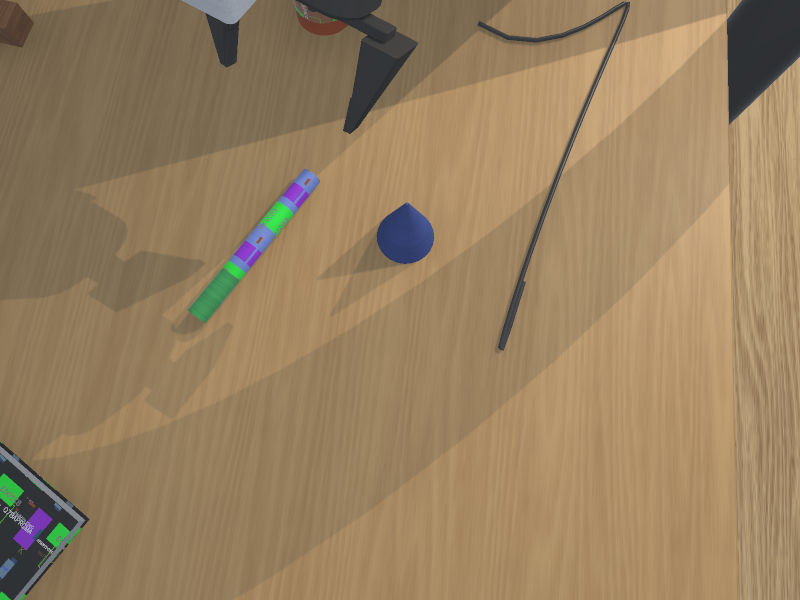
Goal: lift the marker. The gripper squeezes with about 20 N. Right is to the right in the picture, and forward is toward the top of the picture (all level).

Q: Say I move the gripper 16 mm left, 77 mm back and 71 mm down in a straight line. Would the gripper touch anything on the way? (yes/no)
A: no
